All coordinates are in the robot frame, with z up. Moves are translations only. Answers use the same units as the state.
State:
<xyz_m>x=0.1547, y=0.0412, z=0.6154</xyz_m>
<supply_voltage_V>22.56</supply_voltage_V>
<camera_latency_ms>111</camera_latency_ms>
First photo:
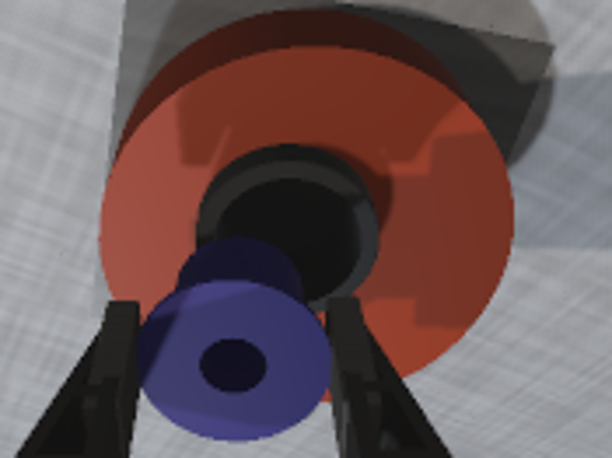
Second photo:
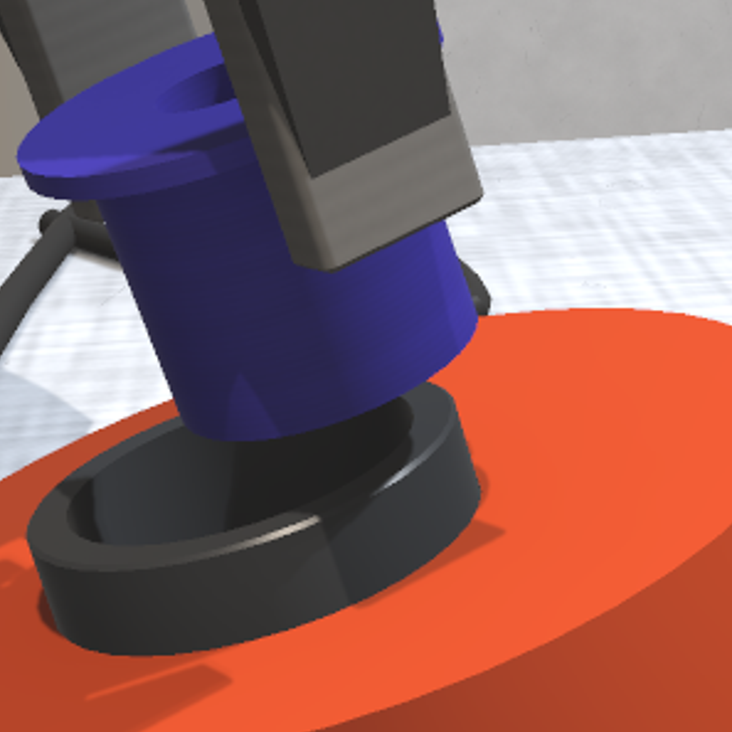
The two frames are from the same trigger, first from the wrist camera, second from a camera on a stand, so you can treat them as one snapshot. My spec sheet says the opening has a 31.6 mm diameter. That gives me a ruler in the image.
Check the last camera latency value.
111 ms
